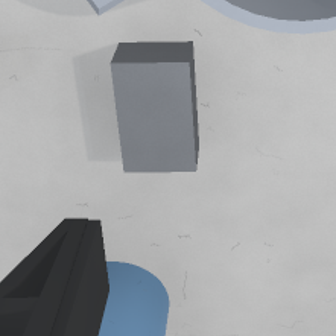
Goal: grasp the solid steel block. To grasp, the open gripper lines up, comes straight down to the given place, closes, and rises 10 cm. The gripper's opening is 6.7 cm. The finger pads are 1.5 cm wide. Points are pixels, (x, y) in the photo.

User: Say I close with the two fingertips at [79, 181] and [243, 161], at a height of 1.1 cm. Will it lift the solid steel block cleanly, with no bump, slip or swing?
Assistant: No
